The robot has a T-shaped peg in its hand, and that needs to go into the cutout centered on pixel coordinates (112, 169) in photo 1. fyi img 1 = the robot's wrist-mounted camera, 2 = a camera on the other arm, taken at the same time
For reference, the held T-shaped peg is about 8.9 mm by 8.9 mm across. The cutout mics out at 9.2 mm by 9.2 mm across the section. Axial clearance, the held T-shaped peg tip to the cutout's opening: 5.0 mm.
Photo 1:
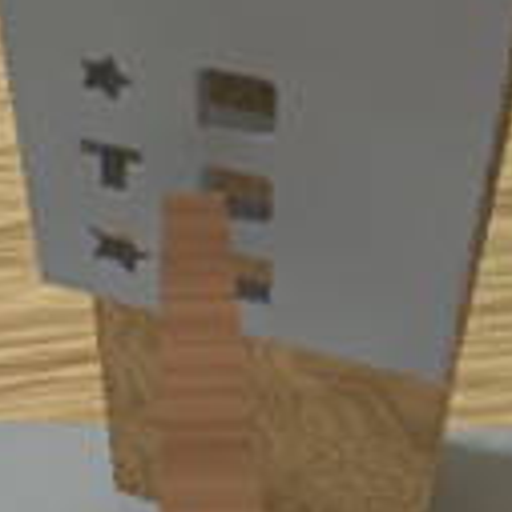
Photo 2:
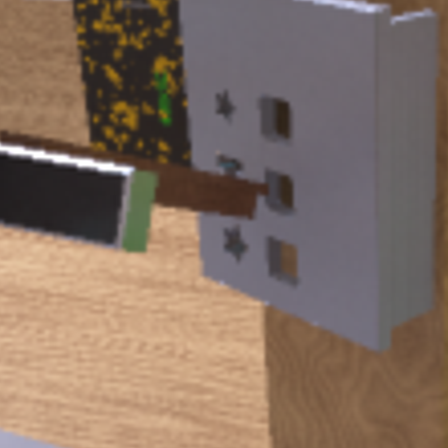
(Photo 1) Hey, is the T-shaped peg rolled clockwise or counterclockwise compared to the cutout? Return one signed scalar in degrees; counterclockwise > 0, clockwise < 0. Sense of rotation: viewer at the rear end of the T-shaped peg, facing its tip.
3

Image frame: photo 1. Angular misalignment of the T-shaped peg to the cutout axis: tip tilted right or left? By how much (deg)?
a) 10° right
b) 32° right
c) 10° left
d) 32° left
c

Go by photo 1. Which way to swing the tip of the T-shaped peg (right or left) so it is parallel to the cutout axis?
right

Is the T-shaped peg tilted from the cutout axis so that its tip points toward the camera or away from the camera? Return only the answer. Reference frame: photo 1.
away

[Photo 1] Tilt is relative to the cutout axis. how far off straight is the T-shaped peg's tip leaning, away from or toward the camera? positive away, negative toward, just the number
+29°
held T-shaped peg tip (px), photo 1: (192, 222)
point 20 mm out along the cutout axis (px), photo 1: (59, 272)
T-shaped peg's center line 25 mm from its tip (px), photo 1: (197, 311)
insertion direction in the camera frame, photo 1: [0.33, -0.67, 0.66]
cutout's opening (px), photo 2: (229, 176)
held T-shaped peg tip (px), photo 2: (250, 200)
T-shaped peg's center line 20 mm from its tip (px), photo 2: (207, 192)
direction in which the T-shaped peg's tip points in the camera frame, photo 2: [0.34, -0.05, 0.94]
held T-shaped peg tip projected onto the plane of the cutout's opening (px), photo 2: (266, 195)
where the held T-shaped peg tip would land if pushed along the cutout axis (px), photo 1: (204, 196)

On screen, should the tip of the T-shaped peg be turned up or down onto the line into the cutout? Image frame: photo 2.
up

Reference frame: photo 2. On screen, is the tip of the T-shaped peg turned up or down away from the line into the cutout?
down
